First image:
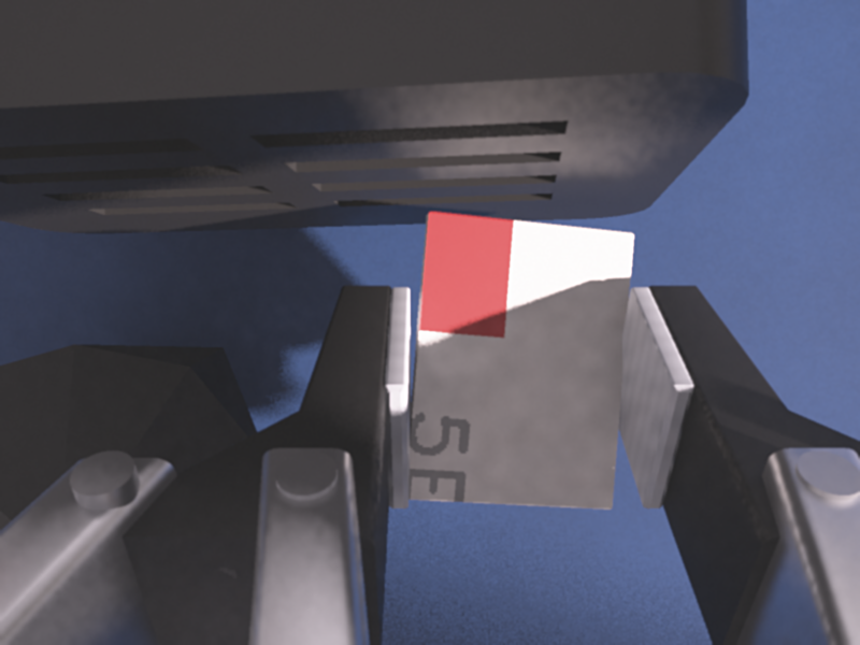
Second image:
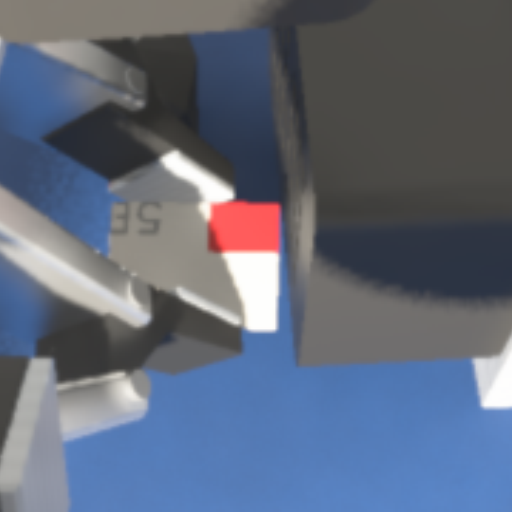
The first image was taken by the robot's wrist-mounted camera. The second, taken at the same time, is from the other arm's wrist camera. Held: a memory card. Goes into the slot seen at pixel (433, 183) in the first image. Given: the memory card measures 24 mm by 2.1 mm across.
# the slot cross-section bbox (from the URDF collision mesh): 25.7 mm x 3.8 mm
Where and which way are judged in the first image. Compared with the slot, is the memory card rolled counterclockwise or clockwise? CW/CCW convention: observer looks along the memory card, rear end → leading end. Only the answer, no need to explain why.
Clockwise

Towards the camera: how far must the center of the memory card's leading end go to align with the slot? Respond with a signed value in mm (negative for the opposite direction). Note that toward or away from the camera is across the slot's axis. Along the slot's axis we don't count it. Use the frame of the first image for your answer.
+7.0

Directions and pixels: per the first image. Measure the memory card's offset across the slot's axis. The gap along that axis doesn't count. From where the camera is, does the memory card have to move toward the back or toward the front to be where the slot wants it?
front

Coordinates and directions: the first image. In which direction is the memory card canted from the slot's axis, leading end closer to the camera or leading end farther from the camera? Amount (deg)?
Closer, 1°

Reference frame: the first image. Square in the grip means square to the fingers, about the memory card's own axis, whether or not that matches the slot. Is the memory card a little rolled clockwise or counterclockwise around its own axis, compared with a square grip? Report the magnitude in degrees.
Clockwise, 9°

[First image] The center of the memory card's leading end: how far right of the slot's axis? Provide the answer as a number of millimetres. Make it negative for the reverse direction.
+10.7

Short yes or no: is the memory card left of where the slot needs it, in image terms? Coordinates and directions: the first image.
No

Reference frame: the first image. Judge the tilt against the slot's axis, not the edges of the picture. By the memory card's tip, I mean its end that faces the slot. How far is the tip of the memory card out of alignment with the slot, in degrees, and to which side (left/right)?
5 degrees, right

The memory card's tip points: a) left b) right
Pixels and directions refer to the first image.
b
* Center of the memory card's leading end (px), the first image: [531, 223]
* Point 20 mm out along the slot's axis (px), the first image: [435, 371]
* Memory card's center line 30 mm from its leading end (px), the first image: [509, 485]
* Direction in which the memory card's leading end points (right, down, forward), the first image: [0.08, -1.00, 0.02]
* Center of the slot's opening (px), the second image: [292, 197]
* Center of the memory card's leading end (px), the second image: [277, 267]
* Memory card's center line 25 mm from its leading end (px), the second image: [145, 264]
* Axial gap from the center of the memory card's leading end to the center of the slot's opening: 3.4 mm
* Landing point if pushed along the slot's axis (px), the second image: [295, 266]
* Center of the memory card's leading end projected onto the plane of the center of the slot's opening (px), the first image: [530, 194]

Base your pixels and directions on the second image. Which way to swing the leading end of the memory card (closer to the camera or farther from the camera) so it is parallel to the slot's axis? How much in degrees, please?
Farther, 4°

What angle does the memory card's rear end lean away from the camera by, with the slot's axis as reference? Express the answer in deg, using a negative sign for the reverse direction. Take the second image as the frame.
+4

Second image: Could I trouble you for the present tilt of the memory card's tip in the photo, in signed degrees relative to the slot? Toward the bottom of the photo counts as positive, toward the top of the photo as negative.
+4°
